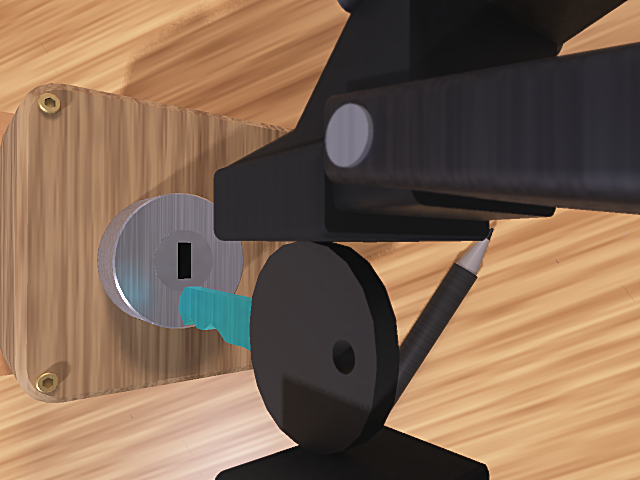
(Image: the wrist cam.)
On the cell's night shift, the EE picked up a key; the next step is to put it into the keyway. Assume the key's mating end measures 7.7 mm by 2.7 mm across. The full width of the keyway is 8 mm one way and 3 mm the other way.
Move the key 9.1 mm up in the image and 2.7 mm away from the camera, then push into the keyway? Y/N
Yes. It's already straight, so go ahead.
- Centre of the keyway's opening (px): x=184, y=260
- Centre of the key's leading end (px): x=185, y=304
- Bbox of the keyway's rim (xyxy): [177, 242, 191, 278]
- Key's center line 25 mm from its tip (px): x=248, y=323
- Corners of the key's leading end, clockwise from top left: x=178, y=299, x=191, y=298, x=191, y=309, x=178, y=310
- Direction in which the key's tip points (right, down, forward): [-0.63, -0.03, 0.78]
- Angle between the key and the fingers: 2 degrees
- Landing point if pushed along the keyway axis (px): x=165, y=299
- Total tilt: 2 degrees
